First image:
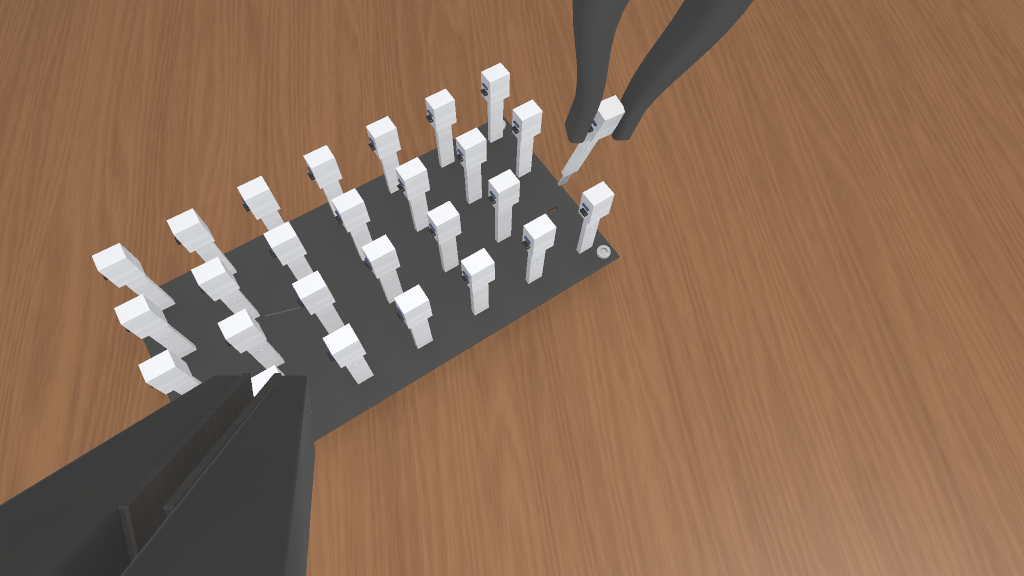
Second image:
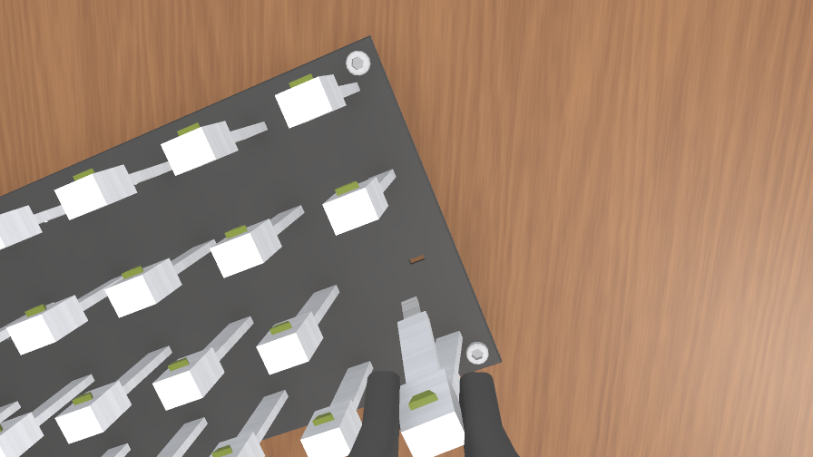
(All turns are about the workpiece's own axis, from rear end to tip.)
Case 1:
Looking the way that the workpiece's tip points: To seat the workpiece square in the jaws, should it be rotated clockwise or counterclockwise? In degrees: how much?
Clockwise, 23°

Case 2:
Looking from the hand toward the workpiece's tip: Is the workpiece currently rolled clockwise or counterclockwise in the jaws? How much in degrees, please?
Counterclockwise, 23°

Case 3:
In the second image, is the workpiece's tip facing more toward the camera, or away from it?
Away

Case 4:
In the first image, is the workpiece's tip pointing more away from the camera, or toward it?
Away

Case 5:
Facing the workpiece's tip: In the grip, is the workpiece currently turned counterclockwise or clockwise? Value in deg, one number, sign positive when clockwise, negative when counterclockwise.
23
